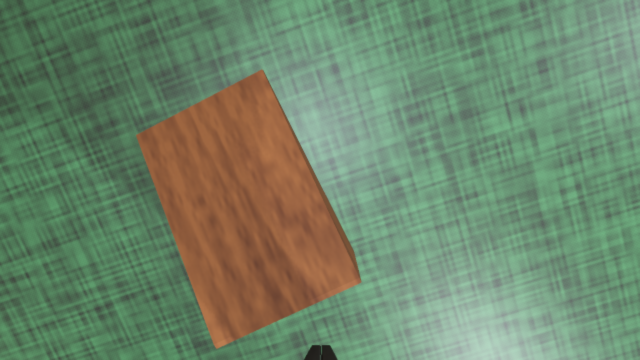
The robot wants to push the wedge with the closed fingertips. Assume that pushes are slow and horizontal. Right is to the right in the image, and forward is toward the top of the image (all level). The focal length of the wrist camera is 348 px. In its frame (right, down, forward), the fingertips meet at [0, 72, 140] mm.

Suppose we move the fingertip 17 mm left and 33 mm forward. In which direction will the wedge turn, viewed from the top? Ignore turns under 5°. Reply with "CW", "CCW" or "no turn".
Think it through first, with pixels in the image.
The push goes from [320, 357] to [277, 280].
In the image, it goes mostly up.
The center of mass is at [257, 225]. Projected to the push's height, it's at [252, 233].
The push's line passes through the center of mass.
Pushing up, through the center of mass, slides it with almost no turn.
Answer: no turn
